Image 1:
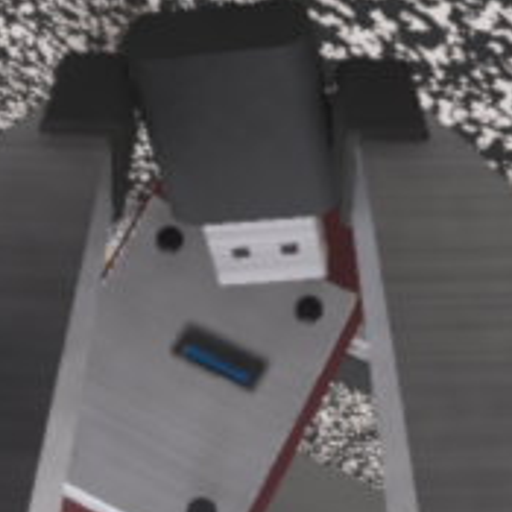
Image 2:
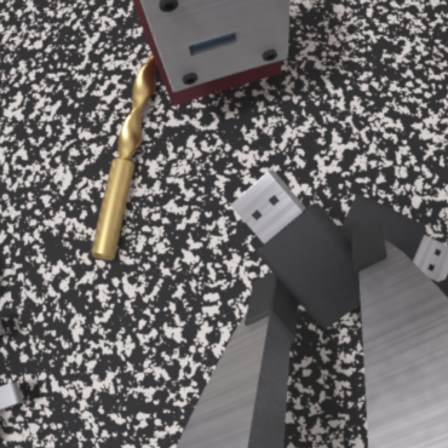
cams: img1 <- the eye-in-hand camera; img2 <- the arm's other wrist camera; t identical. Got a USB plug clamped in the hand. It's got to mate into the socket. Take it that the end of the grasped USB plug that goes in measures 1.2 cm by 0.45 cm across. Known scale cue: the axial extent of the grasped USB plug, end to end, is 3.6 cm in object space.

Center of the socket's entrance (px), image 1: (220, 357)
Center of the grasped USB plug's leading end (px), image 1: (273, 266)
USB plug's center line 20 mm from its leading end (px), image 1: (244, 146)
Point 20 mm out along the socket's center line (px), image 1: (232, 322)
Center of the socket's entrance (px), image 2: (213, 44)
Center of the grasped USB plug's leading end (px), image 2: (251, 187)
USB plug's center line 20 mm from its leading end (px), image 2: (308, 253)
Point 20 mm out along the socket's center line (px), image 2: (235, 110)
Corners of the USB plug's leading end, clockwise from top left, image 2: (230, 205), (268, 171), (273, 168), (236, 201)
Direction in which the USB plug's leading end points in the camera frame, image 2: [-0.64, -0.75, -0.17]
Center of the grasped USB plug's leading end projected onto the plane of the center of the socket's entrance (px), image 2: (207, 52)
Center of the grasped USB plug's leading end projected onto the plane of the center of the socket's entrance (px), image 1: (241, 346)

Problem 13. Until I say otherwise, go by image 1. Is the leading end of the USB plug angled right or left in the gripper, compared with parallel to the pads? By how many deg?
10.7 degrees right

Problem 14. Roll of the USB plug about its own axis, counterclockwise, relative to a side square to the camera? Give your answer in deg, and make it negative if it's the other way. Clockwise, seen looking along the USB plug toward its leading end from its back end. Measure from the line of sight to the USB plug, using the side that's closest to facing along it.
-11.9

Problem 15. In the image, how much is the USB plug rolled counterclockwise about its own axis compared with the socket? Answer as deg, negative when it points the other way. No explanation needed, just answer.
25.4

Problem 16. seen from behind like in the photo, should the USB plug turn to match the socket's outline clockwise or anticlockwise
clockwise

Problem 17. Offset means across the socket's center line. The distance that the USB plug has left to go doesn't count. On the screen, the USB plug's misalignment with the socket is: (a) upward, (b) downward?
(a) upward

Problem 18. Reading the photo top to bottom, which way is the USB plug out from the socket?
Toward the top

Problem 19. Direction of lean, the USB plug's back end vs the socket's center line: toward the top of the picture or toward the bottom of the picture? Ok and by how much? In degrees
21.2 degrees up

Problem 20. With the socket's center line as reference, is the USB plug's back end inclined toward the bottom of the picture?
No

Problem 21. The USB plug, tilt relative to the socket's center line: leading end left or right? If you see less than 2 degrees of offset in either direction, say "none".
Right

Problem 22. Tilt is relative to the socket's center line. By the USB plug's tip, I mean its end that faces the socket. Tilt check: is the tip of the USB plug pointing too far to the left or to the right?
right

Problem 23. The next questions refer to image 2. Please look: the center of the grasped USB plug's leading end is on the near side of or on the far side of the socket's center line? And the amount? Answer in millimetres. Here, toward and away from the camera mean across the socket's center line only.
3 mm to the far side

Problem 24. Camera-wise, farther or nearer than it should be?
Farther

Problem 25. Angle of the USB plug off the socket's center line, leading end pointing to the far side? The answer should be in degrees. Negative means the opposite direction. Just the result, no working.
-14.4

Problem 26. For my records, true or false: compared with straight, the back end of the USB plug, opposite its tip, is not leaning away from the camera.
False
